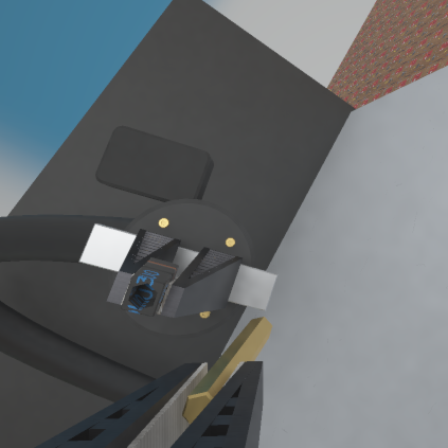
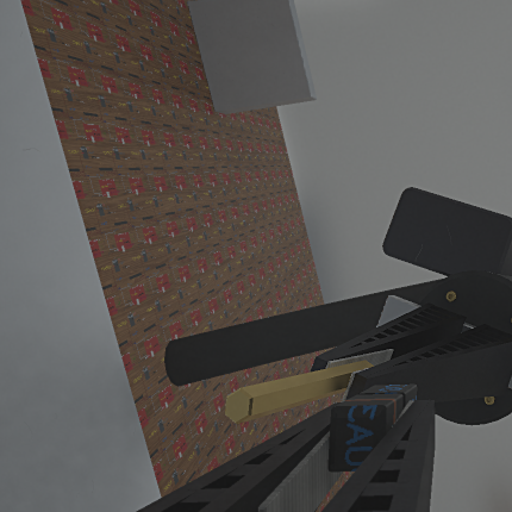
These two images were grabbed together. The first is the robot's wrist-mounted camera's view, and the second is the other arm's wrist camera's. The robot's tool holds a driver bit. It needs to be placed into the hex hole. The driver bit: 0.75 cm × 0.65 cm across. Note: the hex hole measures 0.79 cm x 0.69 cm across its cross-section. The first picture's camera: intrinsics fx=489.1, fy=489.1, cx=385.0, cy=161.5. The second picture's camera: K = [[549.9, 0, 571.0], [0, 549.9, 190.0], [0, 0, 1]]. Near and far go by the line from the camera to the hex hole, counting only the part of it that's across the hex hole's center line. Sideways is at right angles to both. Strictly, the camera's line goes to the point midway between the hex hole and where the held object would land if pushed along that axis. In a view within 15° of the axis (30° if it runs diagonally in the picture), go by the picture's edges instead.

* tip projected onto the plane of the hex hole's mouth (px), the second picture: (226, 410)
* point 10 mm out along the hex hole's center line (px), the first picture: (133, 307)
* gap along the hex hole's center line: 4 mm
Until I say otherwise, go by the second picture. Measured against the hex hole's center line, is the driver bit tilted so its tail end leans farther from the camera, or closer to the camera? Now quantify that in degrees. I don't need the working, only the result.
closer, 11°
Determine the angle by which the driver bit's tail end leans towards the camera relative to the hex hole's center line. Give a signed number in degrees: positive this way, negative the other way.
11
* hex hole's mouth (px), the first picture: (142, 296)
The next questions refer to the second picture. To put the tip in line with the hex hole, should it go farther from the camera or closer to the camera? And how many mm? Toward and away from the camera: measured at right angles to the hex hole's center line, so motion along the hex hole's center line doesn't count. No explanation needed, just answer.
closer, 31 mm
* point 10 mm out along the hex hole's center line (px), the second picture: (406, 401)
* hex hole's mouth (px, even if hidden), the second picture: (394, 410)
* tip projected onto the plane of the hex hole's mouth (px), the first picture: (260, 323)
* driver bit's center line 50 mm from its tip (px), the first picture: (203, 407)
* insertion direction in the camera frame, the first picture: [-0.23, -0.03, 0.97]
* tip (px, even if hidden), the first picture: (260, 328)
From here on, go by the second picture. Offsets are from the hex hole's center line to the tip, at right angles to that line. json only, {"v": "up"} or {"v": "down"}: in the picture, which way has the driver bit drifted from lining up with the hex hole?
{"v": "up"}
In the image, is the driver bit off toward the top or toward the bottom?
Top
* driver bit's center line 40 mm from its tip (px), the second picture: (344, 378)
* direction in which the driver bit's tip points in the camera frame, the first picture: [-0.03, 0.03, 1.00]
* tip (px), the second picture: (237, 406)
